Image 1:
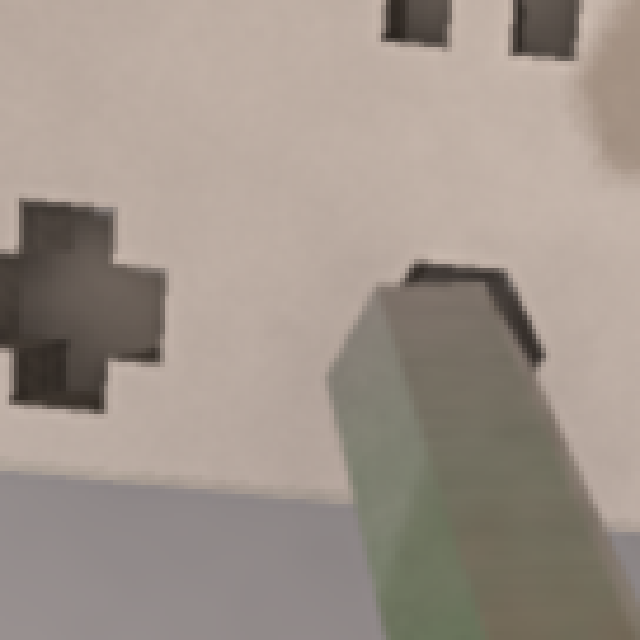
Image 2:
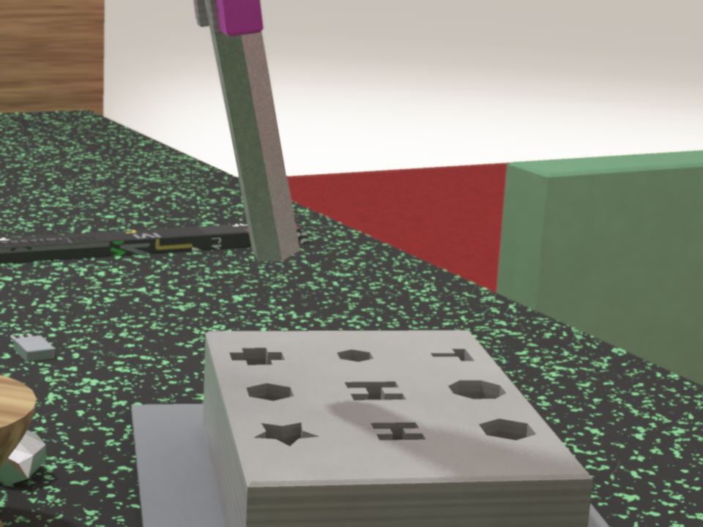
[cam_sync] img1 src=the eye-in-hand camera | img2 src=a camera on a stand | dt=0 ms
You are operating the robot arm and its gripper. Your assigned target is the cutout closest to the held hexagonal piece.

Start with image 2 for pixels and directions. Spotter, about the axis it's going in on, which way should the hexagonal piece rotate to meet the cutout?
Clockwise
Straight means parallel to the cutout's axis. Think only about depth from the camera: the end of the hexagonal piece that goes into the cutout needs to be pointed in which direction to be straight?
Toward the camera
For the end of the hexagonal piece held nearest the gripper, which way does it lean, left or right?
left
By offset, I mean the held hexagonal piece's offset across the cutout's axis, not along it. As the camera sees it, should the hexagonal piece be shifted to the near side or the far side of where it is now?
the far side
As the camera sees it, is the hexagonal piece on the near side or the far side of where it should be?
the near side
